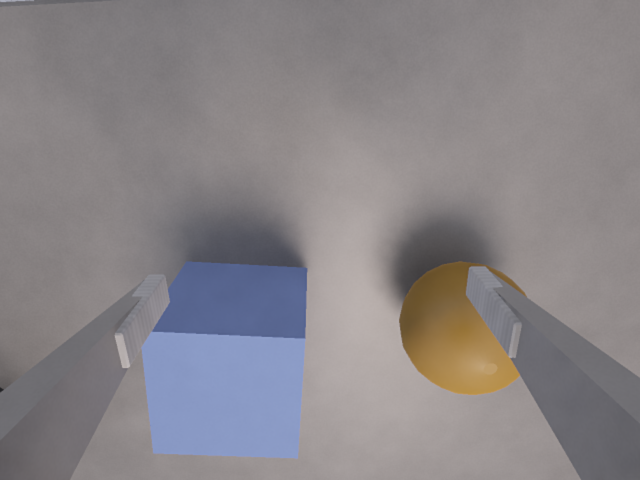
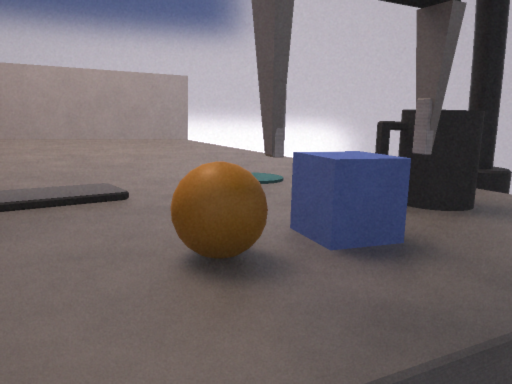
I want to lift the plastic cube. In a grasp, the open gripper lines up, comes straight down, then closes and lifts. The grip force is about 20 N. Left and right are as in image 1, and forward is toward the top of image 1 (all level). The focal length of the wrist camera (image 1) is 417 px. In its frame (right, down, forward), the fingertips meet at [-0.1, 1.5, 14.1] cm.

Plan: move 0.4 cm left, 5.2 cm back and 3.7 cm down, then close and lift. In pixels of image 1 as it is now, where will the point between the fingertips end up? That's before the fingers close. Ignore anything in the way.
[309, 345]

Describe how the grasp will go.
A finger hits the plastic cube on the way in.

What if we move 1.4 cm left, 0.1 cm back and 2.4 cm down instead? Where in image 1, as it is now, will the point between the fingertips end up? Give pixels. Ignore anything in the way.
[281, 257]

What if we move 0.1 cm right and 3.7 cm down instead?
[319, 243]

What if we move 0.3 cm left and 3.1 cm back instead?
[309, 360]

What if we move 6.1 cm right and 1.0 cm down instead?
[486, 270]
